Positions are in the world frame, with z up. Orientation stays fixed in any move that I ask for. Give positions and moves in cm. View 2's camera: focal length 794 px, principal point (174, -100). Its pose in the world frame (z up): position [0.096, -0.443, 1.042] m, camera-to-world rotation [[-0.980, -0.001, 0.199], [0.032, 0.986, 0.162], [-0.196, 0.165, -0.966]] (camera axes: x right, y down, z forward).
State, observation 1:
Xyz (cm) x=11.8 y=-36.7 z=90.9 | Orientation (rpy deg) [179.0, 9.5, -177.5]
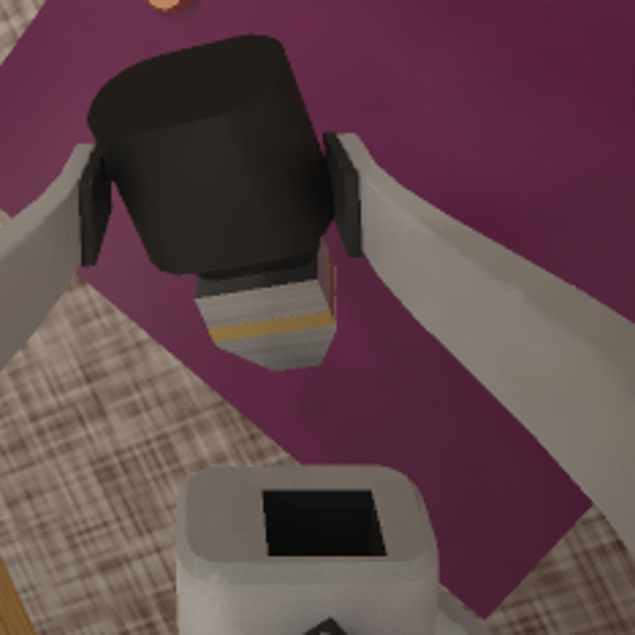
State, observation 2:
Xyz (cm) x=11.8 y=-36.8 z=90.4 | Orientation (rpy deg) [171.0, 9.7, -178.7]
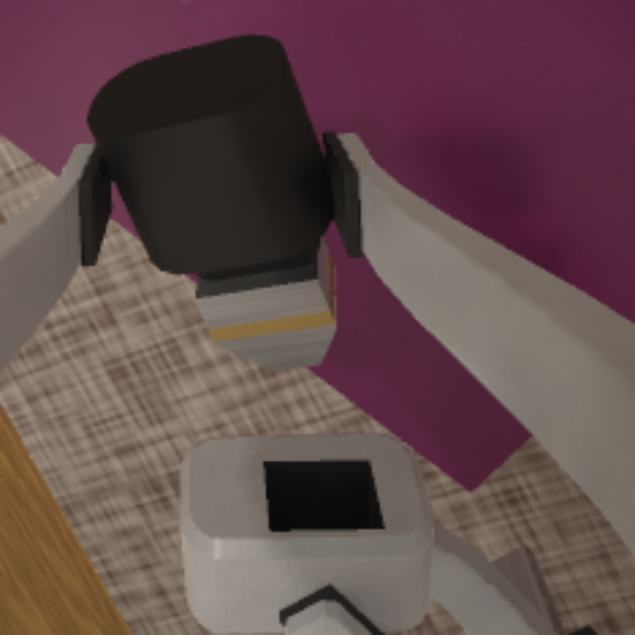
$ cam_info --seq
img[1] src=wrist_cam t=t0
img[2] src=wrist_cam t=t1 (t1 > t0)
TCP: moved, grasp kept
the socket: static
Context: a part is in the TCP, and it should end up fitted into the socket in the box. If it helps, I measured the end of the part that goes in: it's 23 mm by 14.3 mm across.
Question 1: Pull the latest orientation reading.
[171.0, 9.7, -178.7]

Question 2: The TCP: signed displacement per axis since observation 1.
x=0.0 y=-0.1 z=-0.5

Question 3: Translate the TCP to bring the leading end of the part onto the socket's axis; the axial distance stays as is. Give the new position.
x=11.4 y=-36.8 z=90.1
